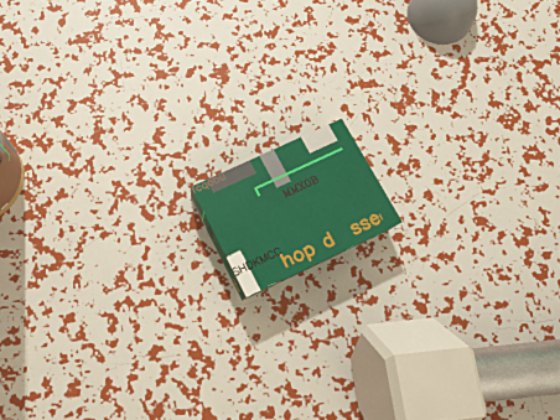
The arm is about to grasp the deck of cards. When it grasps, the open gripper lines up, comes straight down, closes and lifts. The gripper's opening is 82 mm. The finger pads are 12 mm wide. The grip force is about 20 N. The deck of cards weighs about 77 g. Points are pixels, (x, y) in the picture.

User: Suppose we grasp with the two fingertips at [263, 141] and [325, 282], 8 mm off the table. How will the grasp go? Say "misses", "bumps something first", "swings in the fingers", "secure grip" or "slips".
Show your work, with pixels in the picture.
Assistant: Way in: clear.
The fingers overlap it by 10 mm from their tips.
Width at the pads: 62 mm
Once gripped, the pads press on it about 5° from head-on.
Weight: about 77 g
Center of mass: [292, 209], 1 mm horizontally from the middle of where it's gripped
The pads can hold that.
Answer: secure grip
